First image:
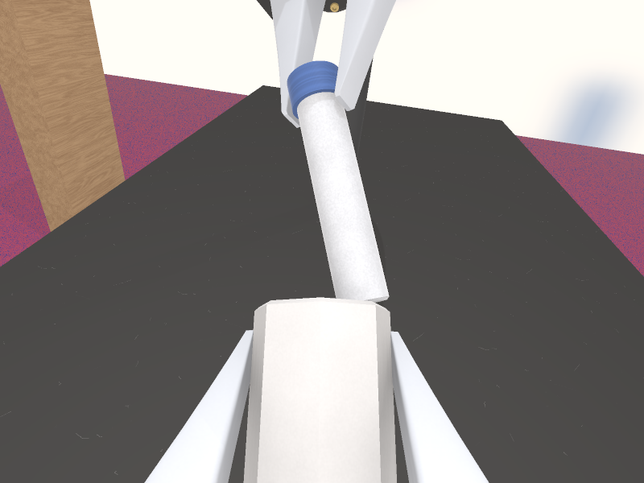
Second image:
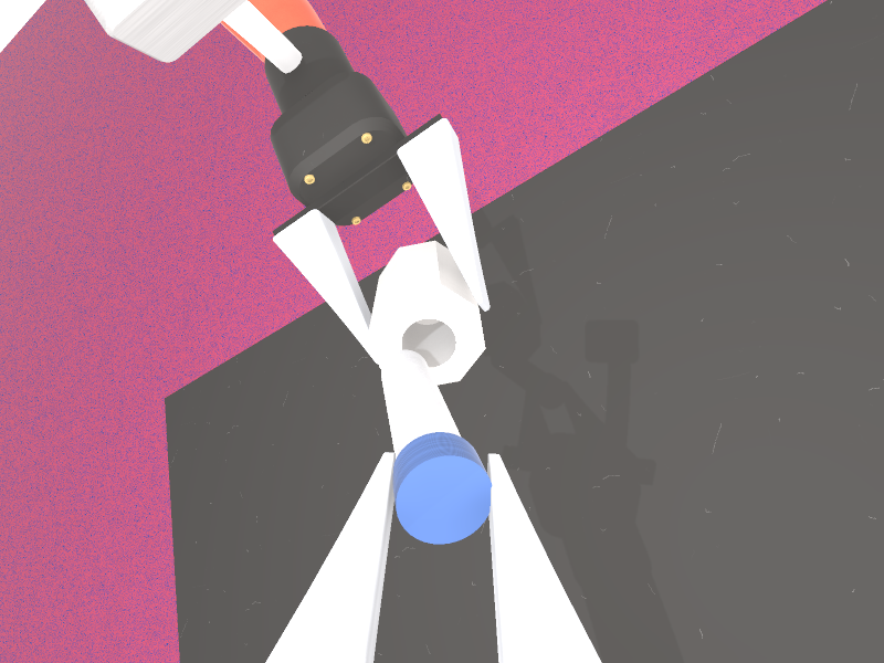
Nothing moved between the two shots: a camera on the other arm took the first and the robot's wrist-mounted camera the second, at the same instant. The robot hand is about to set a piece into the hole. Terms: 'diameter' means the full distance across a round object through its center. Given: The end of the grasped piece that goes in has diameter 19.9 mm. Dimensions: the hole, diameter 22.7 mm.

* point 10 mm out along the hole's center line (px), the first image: (324, 281)
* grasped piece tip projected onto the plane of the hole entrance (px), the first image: (364, 310)
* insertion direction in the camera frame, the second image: [-0.05, -0.43, 0.90]
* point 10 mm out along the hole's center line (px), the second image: (429, 355)
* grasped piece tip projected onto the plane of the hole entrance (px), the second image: (404, 369)
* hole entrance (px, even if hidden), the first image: (324, 308)
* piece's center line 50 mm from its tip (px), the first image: (336, 182)
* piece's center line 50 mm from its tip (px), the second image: (419, 420)
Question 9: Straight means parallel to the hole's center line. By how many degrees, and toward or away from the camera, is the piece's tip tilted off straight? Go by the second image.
11 degrees, away from the camera.
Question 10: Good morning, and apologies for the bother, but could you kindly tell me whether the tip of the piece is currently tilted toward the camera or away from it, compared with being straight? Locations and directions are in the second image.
Away
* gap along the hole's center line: 2 mm
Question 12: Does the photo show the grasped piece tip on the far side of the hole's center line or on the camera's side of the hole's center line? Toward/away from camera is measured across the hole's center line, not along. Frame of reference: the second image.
far side
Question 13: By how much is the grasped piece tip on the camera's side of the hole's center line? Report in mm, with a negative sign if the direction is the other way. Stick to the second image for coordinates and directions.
-12
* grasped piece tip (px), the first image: (363, 304)
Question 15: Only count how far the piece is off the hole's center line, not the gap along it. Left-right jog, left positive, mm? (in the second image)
-10 mm
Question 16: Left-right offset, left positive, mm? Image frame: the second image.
10 mm
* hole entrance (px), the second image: (428, 343)
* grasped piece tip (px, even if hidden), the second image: (404, 371)
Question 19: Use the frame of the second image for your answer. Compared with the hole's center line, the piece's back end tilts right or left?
right
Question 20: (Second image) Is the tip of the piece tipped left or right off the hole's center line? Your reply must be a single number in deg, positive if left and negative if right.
7
